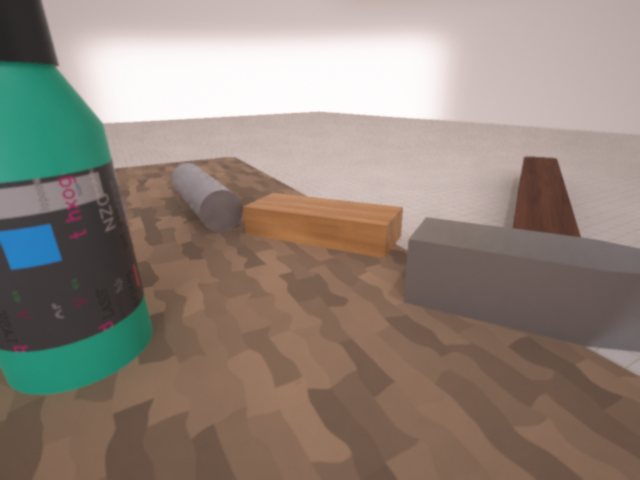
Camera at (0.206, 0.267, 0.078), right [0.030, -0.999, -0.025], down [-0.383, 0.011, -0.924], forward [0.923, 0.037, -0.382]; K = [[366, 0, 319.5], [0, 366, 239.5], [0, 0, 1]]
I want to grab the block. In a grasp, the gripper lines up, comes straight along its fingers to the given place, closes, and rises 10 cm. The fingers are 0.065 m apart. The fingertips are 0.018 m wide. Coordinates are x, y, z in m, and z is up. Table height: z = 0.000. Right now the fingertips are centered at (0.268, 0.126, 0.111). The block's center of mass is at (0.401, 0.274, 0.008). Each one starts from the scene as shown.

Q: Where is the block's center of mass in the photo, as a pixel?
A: (321, 221)

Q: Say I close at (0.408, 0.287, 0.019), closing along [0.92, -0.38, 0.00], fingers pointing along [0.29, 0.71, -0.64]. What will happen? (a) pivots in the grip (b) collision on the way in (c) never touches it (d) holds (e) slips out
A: d

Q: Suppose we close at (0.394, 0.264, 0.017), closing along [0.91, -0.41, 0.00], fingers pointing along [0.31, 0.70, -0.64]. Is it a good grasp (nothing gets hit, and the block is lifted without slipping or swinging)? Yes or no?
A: Yes

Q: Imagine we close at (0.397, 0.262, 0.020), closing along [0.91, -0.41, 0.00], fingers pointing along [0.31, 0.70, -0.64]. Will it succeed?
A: Yes.

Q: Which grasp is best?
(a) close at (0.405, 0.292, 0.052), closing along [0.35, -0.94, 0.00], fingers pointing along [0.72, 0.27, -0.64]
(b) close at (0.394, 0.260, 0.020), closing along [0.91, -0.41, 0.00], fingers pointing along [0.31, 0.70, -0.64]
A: (b)

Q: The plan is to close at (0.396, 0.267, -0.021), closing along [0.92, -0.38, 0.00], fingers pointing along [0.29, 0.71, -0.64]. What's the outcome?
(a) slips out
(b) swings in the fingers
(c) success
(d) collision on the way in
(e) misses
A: d

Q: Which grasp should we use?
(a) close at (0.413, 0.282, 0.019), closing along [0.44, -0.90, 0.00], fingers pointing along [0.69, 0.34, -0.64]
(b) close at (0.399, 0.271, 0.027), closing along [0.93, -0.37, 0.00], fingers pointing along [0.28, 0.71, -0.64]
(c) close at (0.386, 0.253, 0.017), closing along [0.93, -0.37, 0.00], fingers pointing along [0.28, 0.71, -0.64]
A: (c)

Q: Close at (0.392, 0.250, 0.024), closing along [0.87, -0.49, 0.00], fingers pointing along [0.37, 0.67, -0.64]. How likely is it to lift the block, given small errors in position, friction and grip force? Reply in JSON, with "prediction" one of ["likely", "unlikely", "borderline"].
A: {"prediction": "borderline"}
